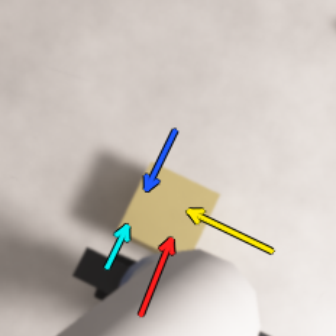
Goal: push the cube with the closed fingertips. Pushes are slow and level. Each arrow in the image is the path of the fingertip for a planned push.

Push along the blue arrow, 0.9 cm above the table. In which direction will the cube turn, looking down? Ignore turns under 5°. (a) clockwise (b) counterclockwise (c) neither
b

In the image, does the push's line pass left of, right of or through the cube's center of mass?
Left of it

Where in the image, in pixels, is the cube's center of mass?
(167, 215)

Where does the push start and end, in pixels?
From (174, 131) to (146, 189)
